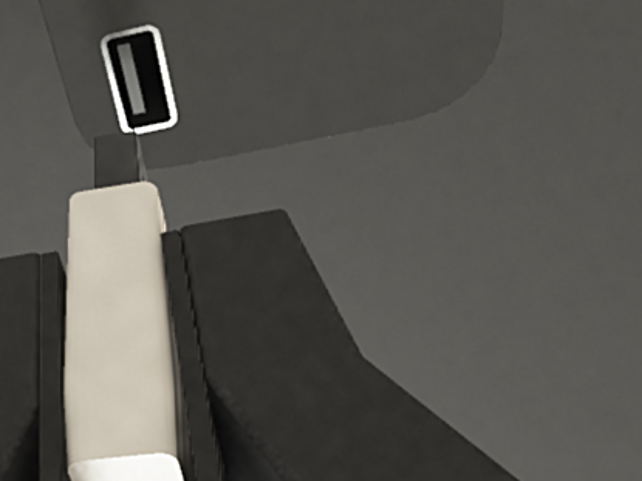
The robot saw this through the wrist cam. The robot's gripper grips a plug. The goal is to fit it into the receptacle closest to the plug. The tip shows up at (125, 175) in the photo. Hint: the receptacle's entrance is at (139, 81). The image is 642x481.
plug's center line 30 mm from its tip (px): (136, 406)
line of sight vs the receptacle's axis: 34 degrees
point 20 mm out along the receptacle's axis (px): (156, 195)
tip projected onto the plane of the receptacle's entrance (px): (119, 120)
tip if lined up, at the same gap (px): (147, 135)
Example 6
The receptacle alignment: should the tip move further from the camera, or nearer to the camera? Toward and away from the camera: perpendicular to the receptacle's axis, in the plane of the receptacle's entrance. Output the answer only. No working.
nearer
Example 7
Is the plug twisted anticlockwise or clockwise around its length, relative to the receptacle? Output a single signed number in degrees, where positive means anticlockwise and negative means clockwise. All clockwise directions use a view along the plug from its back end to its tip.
0
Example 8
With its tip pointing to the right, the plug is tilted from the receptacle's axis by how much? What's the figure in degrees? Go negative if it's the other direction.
2
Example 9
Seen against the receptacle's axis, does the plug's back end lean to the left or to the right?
left
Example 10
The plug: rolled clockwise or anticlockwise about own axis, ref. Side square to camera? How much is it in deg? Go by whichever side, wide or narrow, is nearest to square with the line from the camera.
anticlockwise, 9 degrees
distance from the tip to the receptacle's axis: 6 mm
